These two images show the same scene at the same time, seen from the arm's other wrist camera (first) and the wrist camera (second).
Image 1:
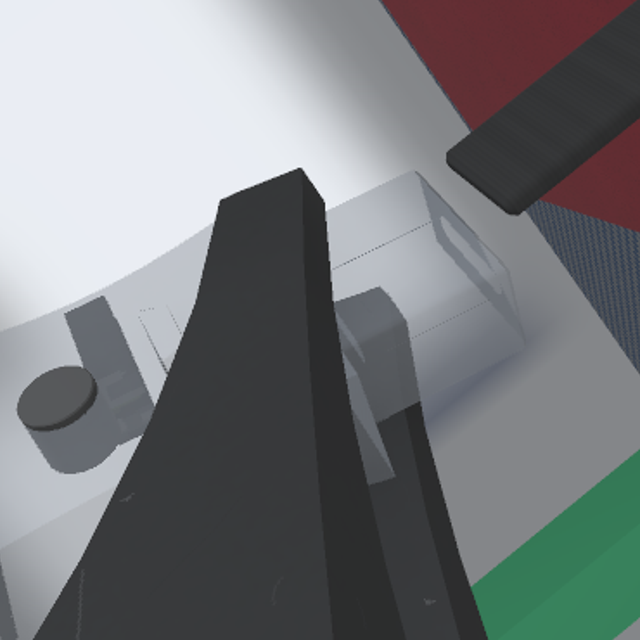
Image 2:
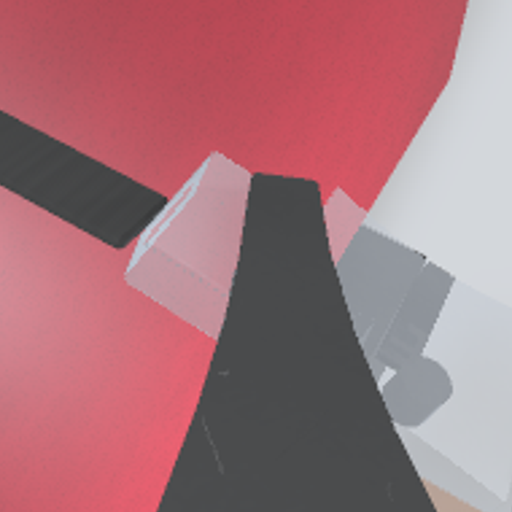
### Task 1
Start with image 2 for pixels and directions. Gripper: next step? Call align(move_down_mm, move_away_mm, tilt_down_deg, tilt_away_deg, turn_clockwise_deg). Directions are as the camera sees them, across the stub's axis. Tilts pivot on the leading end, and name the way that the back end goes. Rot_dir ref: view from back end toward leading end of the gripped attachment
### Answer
align(2.0, 3.3, -5, -12, 1)
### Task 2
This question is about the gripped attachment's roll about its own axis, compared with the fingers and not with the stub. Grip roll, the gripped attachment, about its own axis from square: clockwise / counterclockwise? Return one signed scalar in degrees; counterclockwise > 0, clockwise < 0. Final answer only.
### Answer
0
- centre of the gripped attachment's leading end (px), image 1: (469, 254)
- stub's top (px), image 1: (476, 186)
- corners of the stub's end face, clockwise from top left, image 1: (444, 159), (505, 207), (510, 216), (449, 167)
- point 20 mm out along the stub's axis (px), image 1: (242, 374)
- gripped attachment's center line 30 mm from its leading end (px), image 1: (68, 451)
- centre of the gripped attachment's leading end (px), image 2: (169, 213)
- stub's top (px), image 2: (146, 224)
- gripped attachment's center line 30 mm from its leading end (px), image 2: (438, 386)
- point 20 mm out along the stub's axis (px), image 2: (323, 319)
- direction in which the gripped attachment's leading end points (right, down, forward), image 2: [-0.84, -0.54, 0.03]
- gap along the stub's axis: 3 mm
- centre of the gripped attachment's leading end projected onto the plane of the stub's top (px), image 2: (144, 199)
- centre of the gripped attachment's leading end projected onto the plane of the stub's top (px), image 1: (502, 228)
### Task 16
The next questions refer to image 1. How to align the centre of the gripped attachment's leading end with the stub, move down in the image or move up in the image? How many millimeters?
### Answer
up, 3 mm
